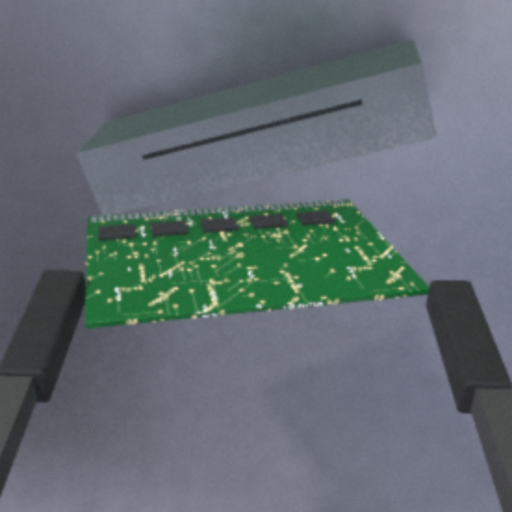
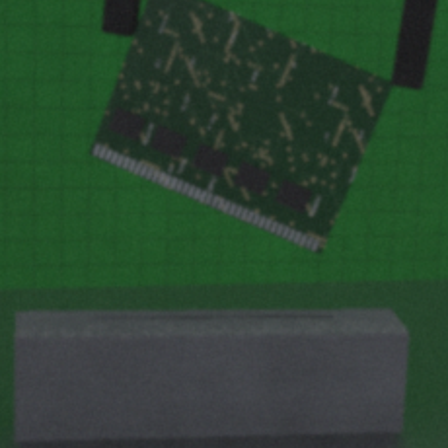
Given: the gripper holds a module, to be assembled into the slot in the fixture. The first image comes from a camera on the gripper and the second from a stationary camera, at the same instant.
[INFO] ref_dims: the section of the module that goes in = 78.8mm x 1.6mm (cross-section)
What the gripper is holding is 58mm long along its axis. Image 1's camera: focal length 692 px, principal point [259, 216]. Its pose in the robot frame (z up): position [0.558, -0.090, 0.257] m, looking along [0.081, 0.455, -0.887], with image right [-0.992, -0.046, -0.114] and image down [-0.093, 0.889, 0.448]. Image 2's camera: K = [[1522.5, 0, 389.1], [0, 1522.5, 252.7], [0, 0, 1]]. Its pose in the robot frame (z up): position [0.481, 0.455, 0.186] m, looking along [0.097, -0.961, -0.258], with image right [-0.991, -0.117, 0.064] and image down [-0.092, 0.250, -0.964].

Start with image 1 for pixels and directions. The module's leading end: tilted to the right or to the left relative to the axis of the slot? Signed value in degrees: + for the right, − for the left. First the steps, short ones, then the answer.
Leading end at [222, 209]
50 mm back along its center line: [259, 290]
If it were straight, that would be at [188, 304]
The difference has a component of 61.7 px to the right
At about 4.28 px/mm, that's 61.7 / 4.28 = 14.4 mm
Its rear end leans asin(14.4 / 50) = 17° that way, so its leading end points to the left
Answer: -17

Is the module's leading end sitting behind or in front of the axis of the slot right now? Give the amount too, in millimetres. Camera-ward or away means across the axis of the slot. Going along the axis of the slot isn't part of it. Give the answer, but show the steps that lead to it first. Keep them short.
Image 1: leading end at [222, 209], slot at [248, 130]
Image 2: leading end at [205, 204], slot at [214, 317]
Let g be the gap along the axis, d the offset away from image 1's camera, and s the offset to the right in image 1
s ≈ 1.2 mm
In image 1 it looks 24.5 mm out along the axis: 0.36 g + 0.93 d - 0.01 s = 24.5
In image 2 it looks 35.0 mm out along the axis: 0.95 g - 0.27 d - 0.15 s = 35.0
Solving: g = 40.1 mm, d = 10.8 mm
Answer: behind, 10.8 mm

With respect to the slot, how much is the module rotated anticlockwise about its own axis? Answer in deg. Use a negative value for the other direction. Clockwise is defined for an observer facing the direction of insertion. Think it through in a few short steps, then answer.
Across its leading end, its midline runs from [93, 218] to [343, 201]
Matched to the slot, that would run from [103, 255] to [339, 165]
So it's rolled about 18° clockwise
Answer: -18

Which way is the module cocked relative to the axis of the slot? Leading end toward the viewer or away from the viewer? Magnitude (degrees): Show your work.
Leading end at [222, 209]
50 mm back along its center line: [259, 290]
If it were straight, that would be at [188, 304]
The difference has a component of 29.7 px toward the viewer
At about 3.55 px/mm, that's 29.7 / 3.55 = 8.4 mm
Its rear end leans asin(8.4 / 50) = 10° that way, so its leading end points away from the viewer
Answer: away, 10°
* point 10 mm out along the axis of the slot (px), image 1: [244, 141]
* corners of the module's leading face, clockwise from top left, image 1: [93, 216], [343, 199], [342, 204], [93, 221]
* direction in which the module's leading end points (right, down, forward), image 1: [-0.22, -0.38, 0.90]
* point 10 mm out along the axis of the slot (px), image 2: [215, 287]
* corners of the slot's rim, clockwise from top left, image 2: [95, 317], [329, 315], [330, 317], [95, 318]
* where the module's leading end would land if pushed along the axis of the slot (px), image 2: [200, 326]
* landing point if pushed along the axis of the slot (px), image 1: [241, 159]

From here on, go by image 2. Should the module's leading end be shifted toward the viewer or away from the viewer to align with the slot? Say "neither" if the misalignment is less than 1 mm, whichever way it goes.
away

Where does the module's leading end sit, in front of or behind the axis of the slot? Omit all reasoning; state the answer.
in front
